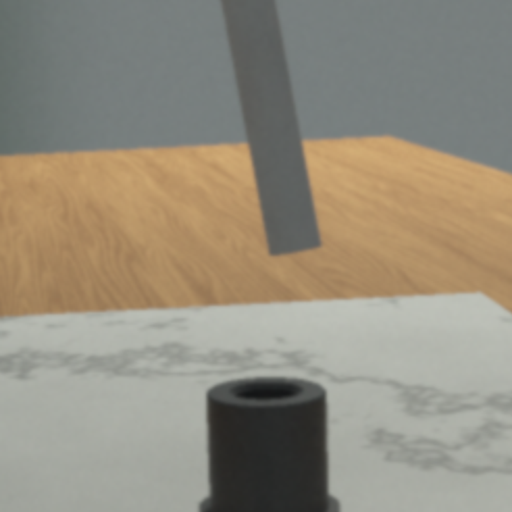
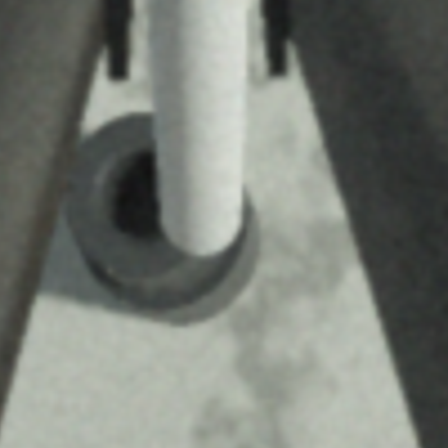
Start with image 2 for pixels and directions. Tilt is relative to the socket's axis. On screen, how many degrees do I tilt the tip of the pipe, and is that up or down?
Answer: 9°, up
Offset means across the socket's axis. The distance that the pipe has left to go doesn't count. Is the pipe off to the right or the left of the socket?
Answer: It's off to the right.
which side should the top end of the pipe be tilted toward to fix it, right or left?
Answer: left
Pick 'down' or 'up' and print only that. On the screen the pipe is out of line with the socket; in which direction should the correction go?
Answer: up
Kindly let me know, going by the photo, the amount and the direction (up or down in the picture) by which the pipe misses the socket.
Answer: Down, 6.4 mm
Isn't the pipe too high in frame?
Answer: No
